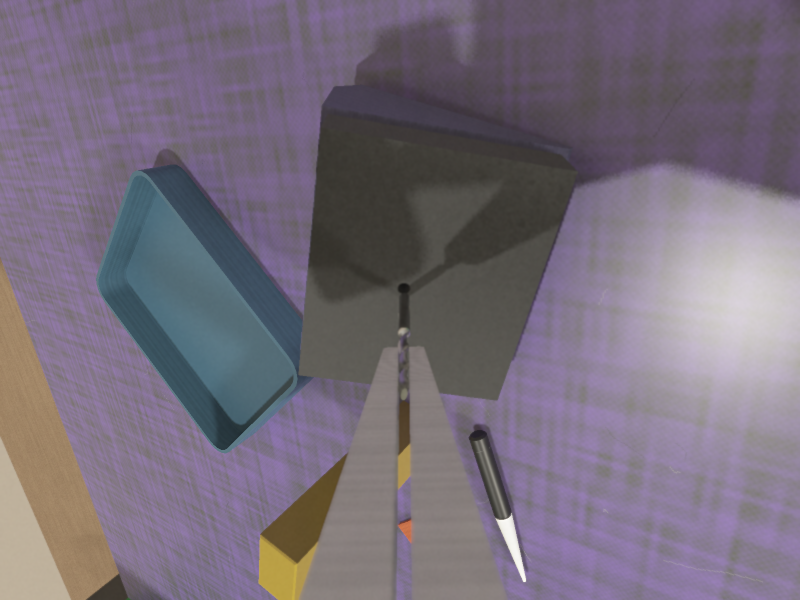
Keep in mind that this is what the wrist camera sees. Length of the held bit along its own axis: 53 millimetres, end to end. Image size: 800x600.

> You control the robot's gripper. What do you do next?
Tilt the held bit's back end 4° further from the camera, pivoting on its leading end. Move the held bit 2.0 mm nearer to the camera. Then push it straight in.

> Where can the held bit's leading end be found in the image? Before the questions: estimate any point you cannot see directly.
[404, 297]

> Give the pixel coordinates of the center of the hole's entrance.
[403, 288]

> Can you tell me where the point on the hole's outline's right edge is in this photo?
[410, 288]

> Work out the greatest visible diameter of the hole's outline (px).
13 px

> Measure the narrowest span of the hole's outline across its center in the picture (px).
11 px

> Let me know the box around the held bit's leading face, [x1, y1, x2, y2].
[399, 292, 409, 301]

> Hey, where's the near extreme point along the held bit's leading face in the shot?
[404, 292]

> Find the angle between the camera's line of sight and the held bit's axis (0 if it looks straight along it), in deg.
27°

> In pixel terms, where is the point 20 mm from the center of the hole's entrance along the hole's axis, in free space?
[404, 320]

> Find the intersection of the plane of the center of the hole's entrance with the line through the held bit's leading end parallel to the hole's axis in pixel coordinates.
[404, 293]
